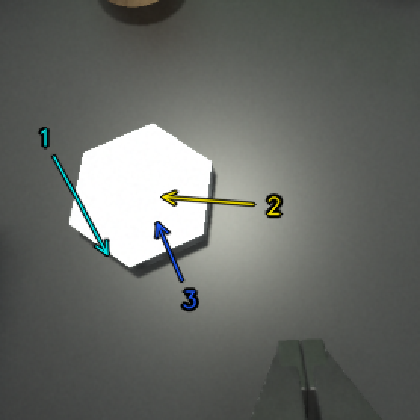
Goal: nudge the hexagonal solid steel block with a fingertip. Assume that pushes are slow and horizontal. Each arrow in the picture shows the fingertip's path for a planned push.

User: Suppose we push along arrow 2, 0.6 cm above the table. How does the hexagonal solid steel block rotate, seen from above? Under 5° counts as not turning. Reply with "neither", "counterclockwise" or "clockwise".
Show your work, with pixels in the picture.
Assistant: The push goes from (253, 204) to (163, 197).
In the picture, it goes mostly left.
The center of mass is at (144, 196).
The push's line passes through the center of mass.
Pushing left, through the center of mass, slides it with almost no turn.
Answer: neither
